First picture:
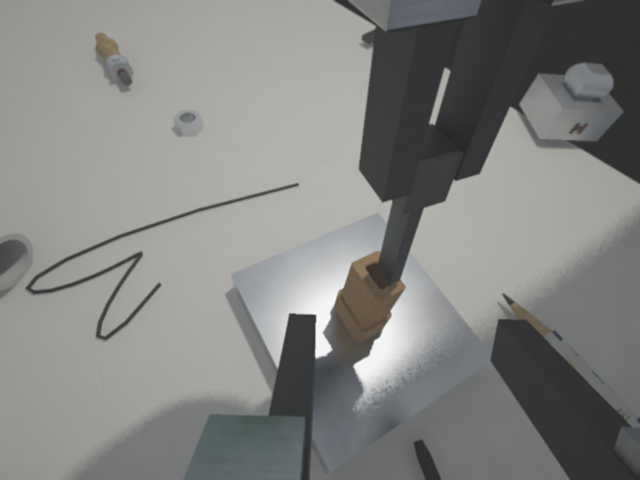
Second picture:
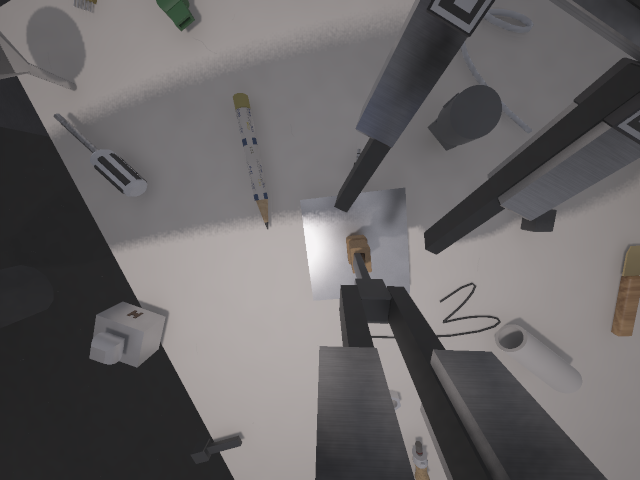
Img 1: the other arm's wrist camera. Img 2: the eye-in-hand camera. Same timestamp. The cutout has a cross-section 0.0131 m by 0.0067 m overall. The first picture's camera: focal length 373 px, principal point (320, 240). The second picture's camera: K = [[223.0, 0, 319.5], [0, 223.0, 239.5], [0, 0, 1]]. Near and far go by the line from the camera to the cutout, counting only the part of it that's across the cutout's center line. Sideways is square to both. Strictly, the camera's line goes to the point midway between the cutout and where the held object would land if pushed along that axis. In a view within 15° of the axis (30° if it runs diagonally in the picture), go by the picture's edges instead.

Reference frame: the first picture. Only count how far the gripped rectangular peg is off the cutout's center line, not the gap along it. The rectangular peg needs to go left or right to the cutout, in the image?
Left

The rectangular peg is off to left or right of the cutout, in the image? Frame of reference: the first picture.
Right

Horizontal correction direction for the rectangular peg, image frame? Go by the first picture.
left

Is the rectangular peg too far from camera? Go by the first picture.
Yes

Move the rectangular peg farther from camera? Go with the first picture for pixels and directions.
No

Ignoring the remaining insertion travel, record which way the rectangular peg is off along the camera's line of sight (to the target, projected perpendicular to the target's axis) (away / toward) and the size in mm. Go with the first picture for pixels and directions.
Away, 2.4 mm

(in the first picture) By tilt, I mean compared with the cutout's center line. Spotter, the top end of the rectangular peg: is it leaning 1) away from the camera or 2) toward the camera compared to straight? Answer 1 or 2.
1

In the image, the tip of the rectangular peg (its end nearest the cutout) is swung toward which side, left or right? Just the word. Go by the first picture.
right

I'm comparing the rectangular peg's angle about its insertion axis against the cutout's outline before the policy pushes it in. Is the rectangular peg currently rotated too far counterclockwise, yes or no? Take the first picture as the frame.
No.

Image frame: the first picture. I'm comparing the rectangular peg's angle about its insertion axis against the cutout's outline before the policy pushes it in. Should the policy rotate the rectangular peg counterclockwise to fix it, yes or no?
Yes.
